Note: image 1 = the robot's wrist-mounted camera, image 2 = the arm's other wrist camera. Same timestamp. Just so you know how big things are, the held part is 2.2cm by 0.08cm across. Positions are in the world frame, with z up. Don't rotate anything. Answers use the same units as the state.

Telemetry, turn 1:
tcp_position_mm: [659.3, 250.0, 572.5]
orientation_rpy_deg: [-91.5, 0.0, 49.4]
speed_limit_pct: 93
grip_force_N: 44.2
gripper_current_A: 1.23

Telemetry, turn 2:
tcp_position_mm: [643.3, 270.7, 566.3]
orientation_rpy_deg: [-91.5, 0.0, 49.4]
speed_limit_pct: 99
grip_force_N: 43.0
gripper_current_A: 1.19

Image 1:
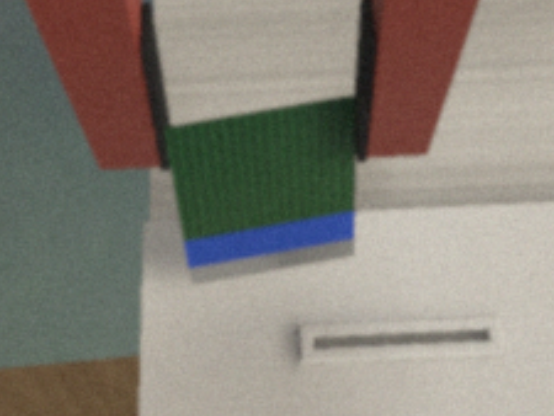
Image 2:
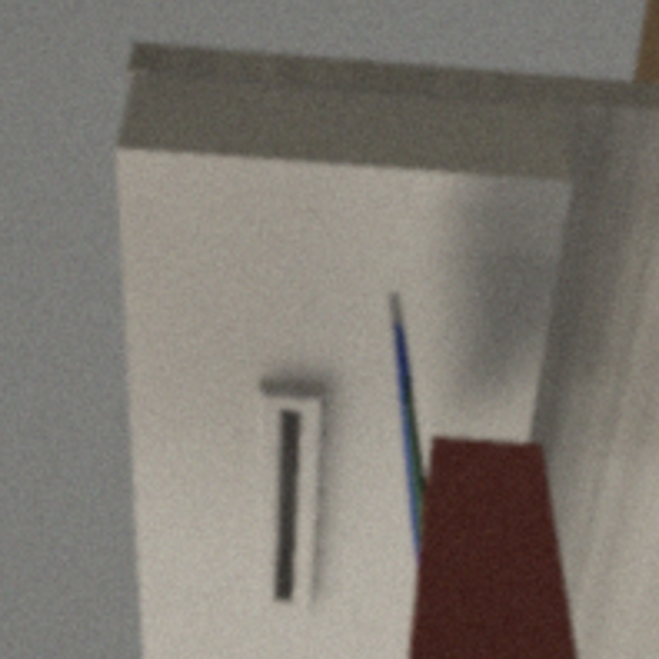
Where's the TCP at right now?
[643.3, 270.7, 566.3]

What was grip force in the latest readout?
43.0 N
